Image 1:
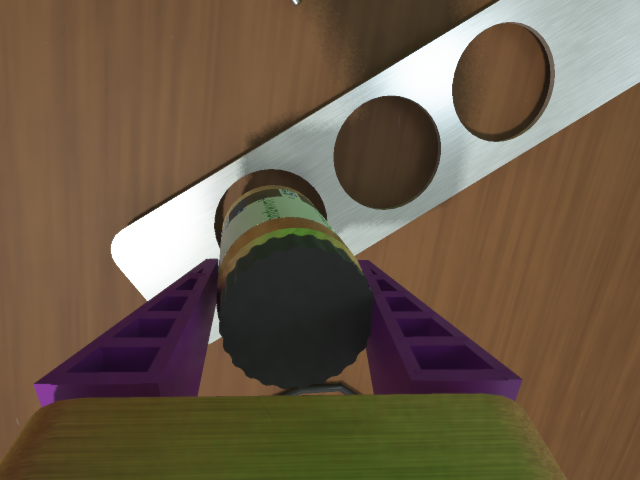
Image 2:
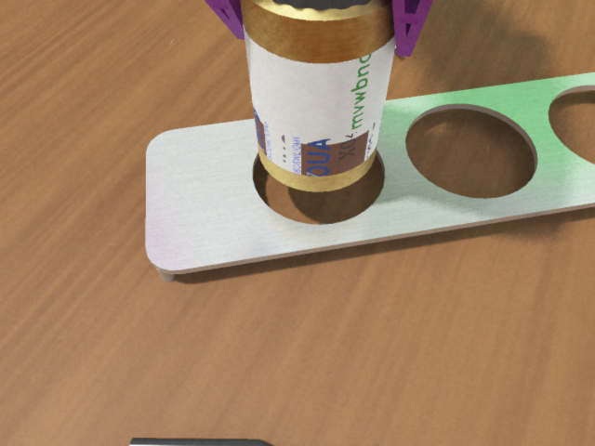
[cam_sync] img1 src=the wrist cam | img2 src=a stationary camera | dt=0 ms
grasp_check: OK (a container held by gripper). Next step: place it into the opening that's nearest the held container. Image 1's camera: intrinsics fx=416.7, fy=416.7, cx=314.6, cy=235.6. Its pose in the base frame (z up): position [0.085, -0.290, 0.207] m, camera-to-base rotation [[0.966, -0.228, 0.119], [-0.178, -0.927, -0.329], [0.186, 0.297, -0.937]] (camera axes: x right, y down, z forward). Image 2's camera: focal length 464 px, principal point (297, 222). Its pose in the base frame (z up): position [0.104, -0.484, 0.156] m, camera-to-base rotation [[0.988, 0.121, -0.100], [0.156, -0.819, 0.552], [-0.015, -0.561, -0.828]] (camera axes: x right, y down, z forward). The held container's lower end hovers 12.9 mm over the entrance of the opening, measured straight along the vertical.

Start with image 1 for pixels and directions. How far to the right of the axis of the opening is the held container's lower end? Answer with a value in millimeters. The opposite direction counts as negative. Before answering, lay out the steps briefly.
Leading end at (272, 233), opening at (272, 225)
Gap along the axis ≈ 12.9 mm
Pushed straight in, it lands at (270, 226)
Its miss has a component of 1.8 px to the left
Scale that way ≈ 1.96 px/mm
Offset = 1.8 / 1.96 = 0.9 mm
Answer: -0.9
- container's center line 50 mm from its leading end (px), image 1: (284, 272)
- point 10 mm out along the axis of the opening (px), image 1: (274, 231)
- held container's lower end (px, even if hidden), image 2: (316, 149)
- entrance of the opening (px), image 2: (318, 169)
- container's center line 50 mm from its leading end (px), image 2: (320, 42)
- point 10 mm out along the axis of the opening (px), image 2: (319, 154)
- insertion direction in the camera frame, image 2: [0.01, 0.56, 0.83]
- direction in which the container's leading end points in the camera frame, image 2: [0.01, 0.56, 0.83]
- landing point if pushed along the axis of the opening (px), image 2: (316, 169)
